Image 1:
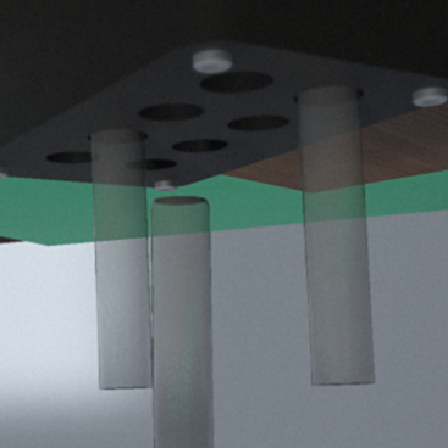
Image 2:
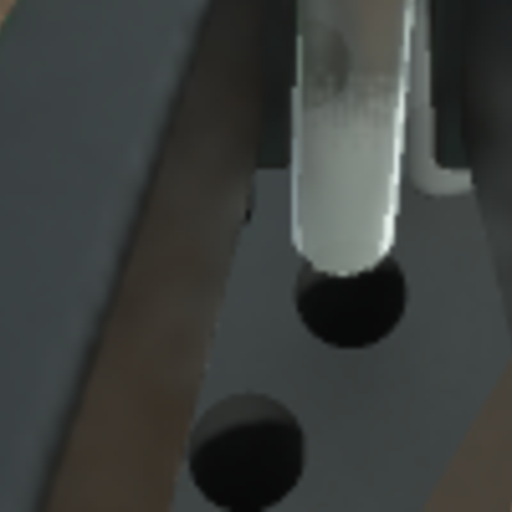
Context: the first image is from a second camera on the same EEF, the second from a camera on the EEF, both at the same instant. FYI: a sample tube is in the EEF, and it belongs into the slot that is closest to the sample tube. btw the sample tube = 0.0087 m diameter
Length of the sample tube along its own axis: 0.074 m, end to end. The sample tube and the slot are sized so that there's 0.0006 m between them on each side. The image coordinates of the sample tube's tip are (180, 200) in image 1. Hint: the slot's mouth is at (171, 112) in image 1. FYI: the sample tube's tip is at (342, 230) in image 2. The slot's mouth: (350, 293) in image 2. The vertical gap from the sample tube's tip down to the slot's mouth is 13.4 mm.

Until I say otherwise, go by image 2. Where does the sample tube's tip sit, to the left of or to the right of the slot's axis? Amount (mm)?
Left, 0.8 mm
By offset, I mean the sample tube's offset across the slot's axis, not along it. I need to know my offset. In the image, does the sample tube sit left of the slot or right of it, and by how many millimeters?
Left of it, 0.8 mm
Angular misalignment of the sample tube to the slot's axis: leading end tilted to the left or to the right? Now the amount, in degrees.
Left, 1°
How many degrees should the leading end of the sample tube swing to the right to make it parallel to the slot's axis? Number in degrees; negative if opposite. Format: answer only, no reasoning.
1
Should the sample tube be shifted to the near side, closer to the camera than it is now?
No
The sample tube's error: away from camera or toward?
Toward the camera.
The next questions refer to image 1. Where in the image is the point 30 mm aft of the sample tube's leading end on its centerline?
(182, 406)
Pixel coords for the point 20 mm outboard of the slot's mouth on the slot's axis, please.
(176, 246)
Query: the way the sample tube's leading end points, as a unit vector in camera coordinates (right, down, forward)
[-0.01, -1.00, 0.07]
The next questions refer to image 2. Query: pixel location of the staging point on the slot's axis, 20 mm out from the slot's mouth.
(352, 178)
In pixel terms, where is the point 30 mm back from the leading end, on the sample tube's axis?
(352, 35)
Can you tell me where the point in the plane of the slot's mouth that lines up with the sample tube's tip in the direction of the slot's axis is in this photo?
(341, 305)
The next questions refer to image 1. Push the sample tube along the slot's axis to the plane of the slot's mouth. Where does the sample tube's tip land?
(176, 110)
